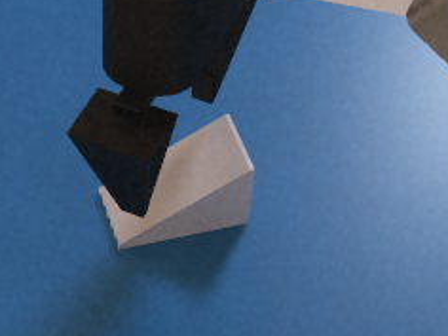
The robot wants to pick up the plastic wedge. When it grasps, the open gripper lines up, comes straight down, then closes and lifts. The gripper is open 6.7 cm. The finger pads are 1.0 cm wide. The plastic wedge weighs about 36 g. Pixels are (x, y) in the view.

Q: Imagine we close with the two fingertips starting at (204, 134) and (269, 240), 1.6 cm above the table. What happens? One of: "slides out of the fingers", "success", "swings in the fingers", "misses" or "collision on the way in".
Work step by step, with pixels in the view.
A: Way in: clear.
The fingers overlap it by 1.8 cm from their tips.
Width at the pads: 3.5 cm
Once gripped, the pads press on it about 5° from head-on.
Weight: about 36 g
Center of mass: (192, 185), 1.8 cm horizontally from the middle of where it's gripped
The pads can hold that.
Answer: success
